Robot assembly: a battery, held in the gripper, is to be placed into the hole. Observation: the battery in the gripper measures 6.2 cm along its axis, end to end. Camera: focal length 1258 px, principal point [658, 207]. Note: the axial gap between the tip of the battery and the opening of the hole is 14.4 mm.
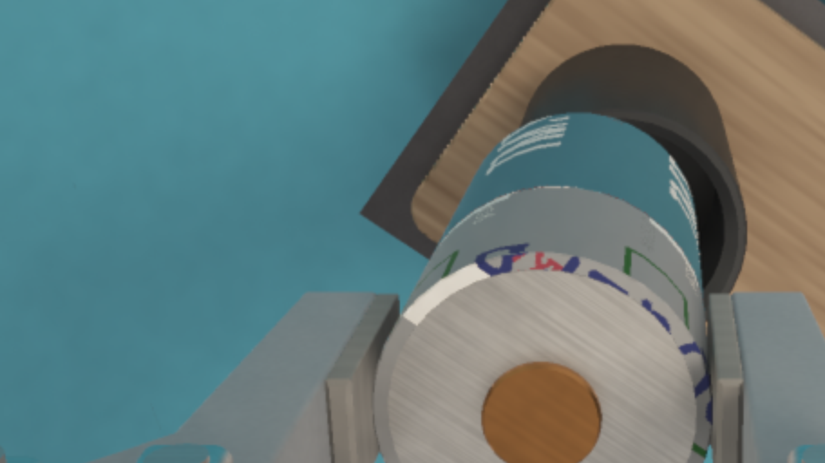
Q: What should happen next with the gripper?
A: Shift the battery 5.7 mm right and 6.0 mm away from the camera. Then slide it straight in.

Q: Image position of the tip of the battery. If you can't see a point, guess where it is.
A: [580, 225]

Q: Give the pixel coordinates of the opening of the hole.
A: [617, 236]

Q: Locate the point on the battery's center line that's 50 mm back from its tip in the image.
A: [551, 368]

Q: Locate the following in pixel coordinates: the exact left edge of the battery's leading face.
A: [465, 213]

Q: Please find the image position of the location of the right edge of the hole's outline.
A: [724, 246]

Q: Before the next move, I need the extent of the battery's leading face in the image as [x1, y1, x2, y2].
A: [465, 112, 695, 332]

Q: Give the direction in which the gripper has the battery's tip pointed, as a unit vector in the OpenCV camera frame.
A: [0.00, -0.29, 0.96]

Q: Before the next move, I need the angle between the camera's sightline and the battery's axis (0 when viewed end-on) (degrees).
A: 18 deg

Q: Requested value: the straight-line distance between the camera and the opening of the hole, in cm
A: 19.5 cm

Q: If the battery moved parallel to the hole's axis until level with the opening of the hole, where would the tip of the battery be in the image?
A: [584, 195]

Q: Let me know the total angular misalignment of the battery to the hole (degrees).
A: 1 deg
